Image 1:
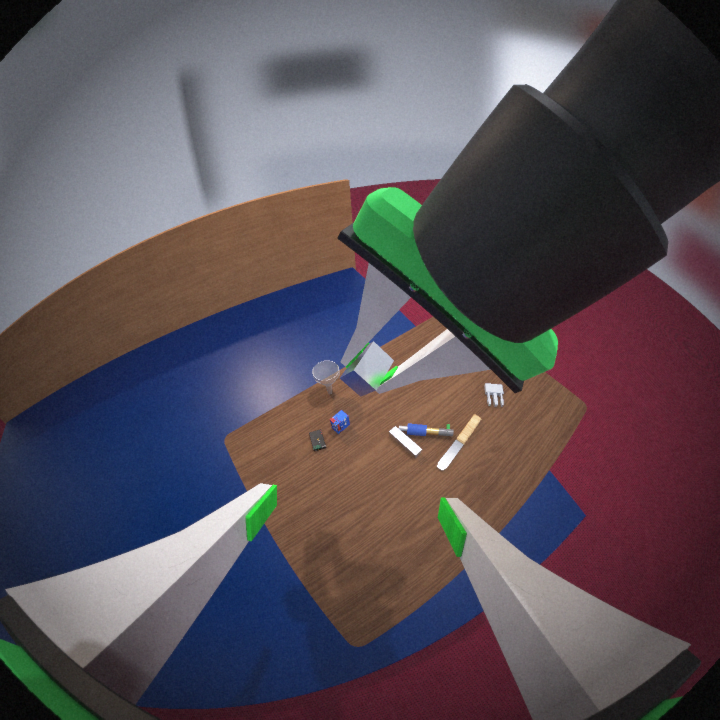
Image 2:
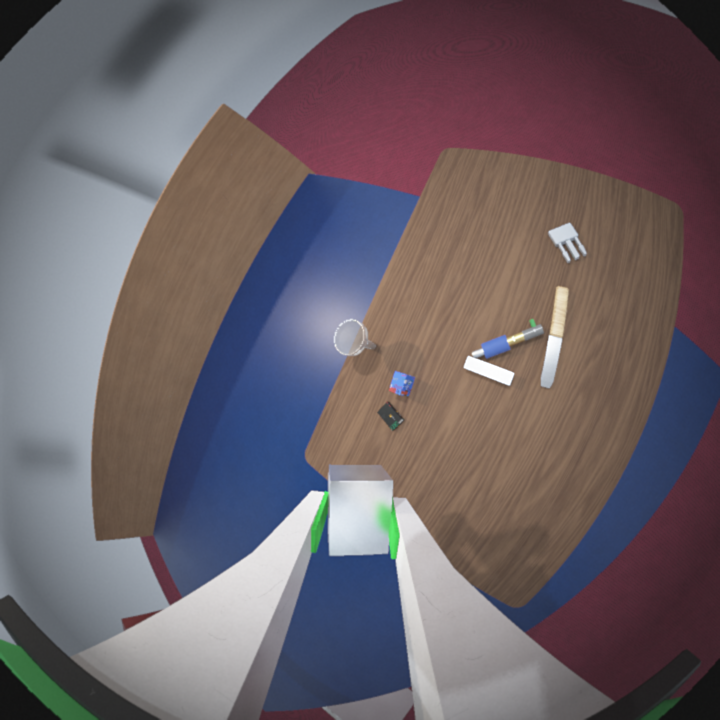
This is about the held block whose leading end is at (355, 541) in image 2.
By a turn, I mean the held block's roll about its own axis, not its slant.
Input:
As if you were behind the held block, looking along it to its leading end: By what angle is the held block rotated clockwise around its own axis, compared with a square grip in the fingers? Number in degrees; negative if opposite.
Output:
-8.5
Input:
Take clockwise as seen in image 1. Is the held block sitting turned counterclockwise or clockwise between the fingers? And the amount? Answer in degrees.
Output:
clockwise, 8.5 degrees
